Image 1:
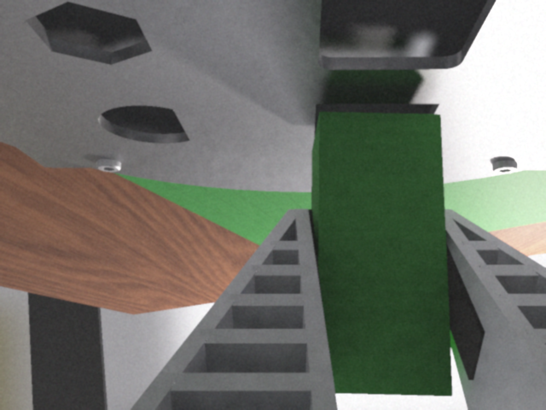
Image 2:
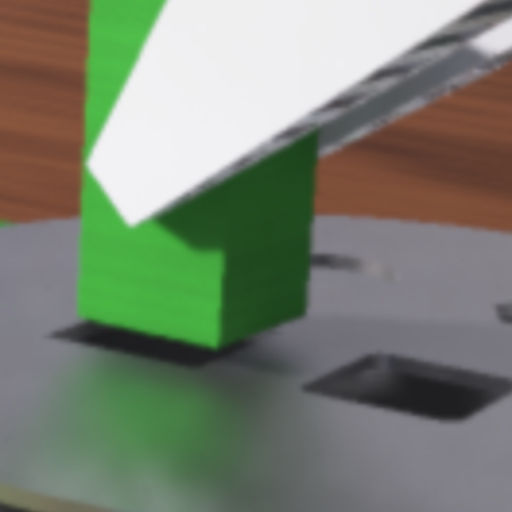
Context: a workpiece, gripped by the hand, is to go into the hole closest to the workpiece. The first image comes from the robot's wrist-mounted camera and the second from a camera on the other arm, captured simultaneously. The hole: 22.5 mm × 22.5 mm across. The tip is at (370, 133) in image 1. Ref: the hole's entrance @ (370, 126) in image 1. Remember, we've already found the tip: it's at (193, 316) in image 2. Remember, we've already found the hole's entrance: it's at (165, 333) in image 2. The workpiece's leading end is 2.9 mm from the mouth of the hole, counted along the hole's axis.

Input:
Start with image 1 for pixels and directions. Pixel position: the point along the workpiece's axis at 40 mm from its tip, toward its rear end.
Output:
(373, 345)

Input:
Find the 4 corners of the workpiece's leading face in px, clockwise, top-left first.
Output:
(319, 111), (440, 113), (413, 152), (311, 149)

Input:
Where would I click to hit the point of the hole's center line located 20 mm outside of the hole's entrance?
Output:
(372, 223)

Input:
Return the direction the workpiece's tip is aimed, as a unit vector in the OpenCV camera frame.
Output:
[0.02, -0.97, 0.23]

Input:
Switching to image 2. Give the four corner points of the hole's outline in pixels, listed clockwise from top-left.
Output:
(43, 336), (138, 301), (283, 331), (195, 368)

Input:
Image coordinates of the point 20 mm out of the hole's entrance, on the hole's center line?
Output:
(173, 186)

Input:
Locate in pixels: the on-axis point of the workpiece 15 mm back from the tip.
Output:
(200, 206)

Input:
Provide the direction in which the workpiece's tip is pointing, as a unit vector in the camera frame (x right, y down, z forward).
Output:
[-0.10, 0.96, 0.25]

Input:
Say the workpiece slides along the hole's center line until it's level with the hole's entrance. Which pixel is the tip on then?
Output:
(192, 338)

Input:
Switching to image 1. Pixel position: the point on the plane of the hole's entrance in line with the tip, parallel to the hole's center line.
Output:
(370, 119)

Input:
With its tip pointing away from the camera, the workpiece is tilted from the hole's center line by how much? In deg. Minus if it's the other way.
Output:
-0.1

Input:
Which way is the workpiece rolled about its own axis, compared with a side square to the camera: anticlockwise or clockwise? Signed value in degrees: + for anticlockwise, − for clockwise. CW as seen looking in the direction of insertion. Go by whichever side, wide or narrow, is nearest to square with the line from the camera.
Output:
-9.2

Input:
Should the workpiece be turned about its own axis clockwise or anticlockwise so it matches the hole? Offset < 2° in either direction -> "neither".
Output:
anticlockwise

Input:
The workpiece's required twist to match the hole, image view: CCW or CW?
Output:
CCW

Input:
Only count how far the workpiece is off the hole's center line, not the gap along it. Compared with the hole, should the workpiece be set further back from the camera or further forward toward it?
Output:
Further back

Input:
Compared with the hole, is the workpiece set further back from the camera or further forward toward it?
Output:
Further forward

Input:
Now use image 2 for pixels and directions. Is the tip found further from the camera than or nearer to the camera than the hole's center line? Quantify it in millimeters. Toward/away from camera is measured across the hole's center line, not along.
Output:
nearer, 1.4 mm
